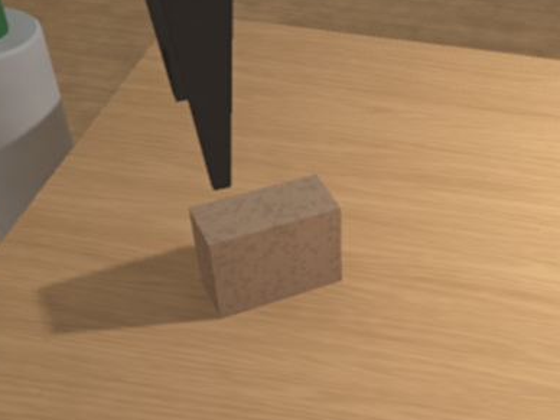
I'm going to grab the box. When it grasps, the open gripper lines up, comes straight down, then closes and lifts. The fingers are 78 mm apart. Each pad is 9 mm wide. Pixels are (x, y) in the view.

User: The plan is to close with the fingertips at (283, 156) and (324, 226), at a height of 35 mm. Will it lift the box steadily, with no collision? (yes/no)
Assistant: no
